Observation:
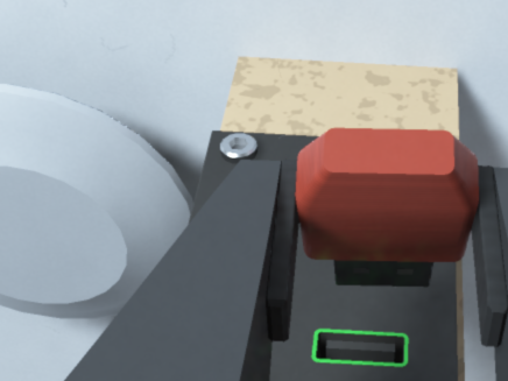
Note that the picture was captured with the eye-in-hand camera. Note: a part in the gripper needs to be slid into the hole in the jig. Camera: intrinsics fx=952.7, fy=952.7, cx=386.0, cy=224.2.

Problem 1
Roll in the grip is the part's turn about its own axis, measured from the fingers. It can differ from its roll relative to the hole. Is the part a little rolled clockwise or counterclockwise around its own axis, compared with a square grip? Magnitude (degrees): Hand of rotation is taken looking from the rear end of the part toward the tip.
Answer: 0°

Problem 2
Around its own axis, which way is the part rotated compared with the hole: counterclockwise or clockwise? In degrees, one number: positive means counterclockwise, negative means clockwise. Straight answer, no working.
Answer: 2

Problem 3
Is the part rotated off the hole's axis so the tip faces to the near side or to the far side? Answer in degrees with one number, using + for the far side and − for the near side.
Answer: 21

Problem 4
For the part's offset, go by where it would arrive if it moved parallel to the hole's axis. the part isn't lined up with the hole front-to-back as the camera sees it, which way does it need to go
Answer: forward, toward the camera
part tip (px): (382, 270)
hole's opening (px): (360, 347)
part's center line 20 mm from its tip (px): (386, 205)
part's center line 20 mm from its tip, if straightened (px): (389, 153)
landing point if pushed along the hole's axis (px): (378, 344)
